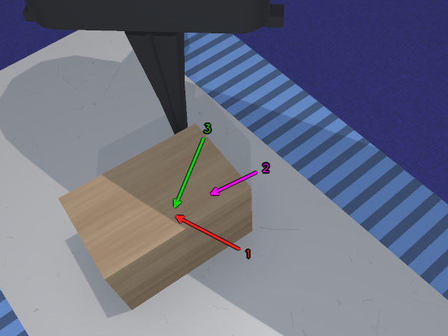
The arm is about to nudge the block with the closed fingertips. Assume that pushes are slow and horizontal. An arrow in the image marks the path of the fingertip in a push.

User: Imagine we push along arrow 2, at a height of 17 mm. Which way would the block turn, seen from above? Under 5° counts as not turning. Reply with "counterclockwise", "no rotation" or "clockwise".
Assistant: no rotation
